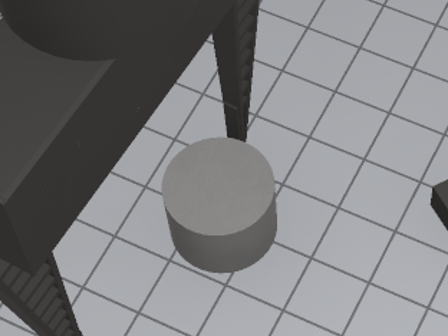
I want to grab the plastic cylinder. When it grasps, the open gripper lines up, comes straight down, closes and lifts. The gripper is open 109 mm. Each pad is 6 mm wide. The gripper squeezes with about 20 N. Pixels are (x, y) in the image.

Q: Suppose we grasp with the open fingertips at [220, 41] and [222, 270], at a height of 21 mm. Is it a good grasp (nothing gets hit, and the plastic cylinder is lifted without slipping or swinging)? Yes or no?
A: Yes
